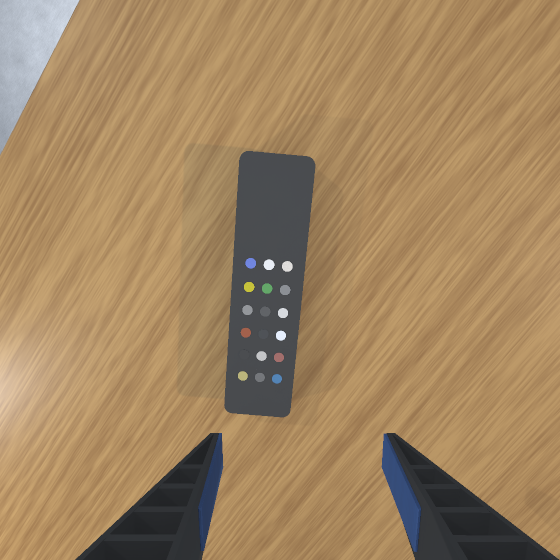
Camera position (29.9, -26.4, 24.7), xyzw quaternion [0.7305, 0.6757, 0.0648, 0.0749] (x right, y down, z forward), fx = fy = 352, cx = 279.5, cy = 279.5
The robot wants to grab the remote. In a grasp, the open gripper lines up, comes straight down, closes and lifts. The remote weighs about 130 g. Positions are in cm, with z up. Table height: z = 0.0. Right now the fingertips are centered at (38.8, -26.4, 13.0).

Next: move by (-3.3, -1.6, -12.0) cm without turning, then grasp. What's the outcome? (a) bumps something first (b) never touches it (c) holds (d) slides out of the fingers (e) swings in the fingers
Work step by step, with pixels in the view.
Open fingertips: (222, 293) and (309, 292)
Their height above the table: 1.0 cm
Way in: clear.
The fingers overlap it by 0.9 cm from their tips.
Width at the pads: 4.8 cm
Once gripped, the pads press on it about 5° from head-on.
Weight: about 130 g
Center of mass: (267, 291), 0.1 cm horizontally from the middle of where it's gripped
The pads can hold that.
Answer: c
